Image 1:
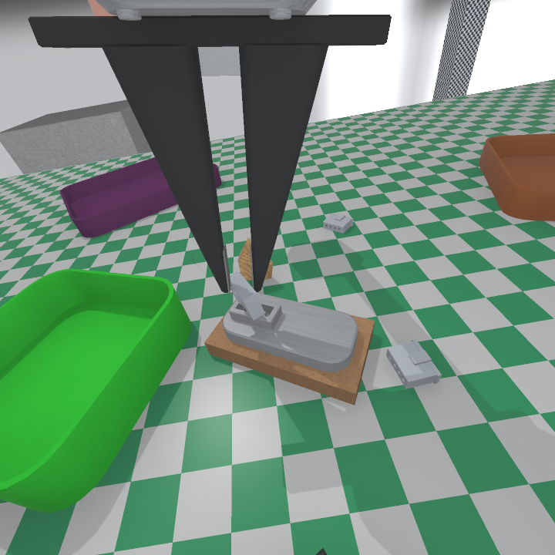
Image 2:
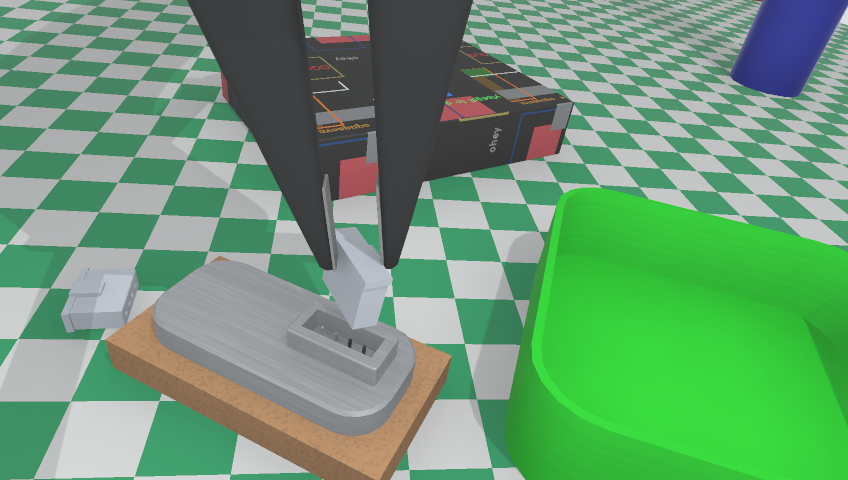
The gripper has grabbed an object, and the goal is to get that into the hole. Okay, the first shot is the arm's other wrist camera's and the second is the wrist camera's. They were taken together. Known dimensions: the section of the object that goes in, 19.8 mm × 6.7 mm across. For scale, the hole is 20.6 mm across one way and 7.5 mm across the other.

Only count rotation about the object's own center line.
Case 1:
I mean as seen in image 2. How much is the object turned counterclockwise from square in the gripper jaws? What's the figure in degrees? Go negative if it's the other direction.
28
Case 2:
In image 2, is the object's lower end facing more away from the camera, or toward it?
away
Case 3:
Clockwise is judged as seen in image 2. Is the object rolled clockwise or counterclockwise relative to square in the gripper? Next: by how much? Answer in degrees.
28 degrees counterclockwise
